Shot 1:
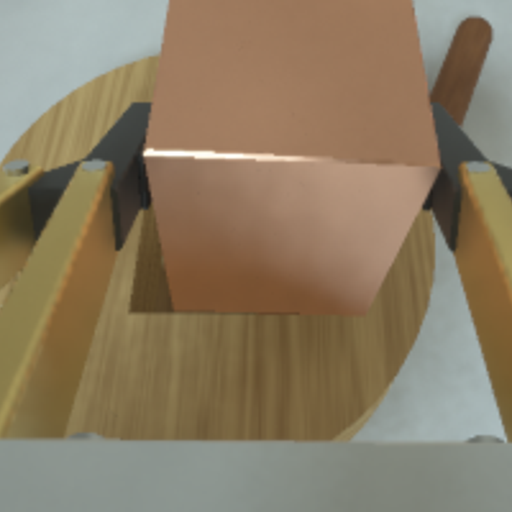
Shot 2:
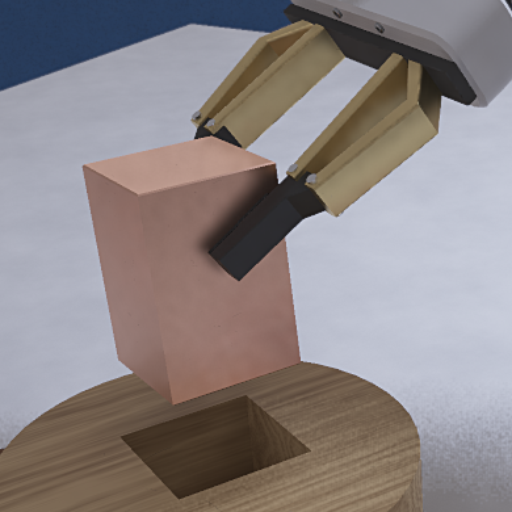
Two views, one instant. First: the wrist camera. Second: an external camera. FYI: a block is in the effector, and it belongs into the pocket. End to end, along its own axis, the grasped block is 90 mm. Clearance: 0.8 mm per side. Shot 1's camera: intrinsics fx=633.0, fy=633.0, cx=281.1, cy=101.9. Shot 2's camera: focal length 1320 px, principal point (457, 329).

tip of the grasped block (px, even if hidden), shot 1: (271, 226)
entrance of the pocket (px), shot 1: (219, 234)
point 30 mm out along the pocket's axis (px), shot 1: (213, 196)
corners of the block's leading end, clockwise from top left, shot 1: (193, 151), (351, 157), (362, 314), (176, 309)
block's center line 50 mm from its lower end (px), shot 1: (281, 145)
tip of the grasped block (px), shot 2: (208, 362)
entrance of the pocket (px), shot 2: (214, 443)
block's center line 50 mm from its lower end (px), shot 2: (191, 254)
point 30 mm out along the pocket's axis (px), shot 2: (207, 382)
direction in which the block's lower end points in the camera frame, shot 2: [0.07, 0.91, 0.40]
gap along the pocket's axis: 27.6 mm
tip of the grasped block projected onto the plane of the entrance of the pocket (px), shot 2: (215, 417)
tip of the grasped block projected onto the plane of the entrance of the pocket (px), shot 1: (272, 259)
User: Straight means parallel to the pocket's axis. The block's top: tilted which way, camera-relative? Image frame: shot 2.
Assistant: Away from the camera.
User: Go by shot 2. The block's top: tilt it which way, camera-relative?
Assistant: Toward the camera.
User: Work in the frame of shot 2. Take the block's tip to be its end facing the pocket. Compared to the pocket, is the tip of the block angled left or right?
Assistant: Right.
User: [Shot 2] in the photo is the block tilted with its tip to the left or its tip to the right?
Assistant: right
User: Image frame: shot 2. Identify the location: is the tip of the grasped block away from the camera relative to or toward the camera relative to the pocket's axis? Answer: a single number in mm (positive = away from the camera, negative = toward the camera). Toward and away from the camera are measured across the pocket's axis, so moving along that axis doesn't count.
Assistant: 22.6
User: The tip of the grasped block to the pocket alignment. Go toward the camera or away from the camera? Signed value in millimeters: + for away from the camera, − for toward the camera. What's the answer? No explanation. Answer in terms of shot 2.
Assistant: -22.6
